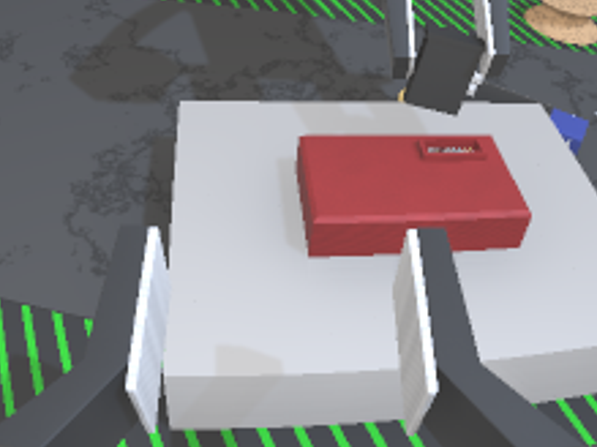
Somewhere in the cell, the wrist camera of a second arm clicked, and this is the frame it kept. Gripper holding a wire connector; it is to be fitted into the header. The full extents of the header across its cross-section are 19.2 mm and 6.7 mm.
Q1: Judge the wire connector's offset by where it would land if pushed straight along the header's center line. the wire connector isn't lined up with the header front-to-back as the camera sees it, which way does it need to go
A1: forward, toward the camera
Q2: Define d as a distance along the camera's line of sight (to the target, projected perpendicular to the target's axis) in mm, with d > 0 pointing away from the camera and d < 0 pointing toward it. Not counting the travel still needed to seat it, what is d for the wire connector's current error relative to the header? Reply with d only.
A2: 10.7
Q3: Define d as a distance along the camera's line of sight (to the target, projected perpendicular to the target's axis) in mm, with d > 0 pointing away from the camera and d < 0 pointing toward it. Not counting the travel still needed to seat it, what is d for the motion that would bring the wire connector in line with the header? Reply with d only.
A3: -10.7
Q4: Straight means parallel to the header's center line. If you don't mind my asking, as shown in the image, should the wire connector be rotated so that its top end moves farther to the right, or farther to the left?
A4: Its top end should move 8° farther to the left.
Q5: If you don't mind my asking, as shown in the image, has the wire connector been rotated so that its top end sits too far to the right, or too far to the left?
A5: Its top end sits 8° too far to the right.
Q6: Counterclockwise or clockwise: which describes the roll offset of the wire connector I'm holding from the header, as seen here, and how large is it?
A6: Clockwise, 9°.
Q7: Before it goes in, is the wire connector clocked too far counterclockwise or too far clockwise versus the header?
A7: clockwise
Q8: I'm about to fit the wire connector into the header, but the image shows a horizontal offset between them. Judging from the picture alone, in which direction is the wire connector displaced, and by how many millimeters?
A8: Left, 10.5 mm.
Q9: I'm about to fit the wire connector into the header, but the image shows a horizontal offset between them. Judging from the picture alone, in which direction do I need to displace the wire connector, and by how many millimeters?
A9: Right, 10.5 mm.
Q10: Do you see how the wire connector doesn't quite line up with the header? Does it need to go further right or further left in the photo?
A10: It needs to go further right.
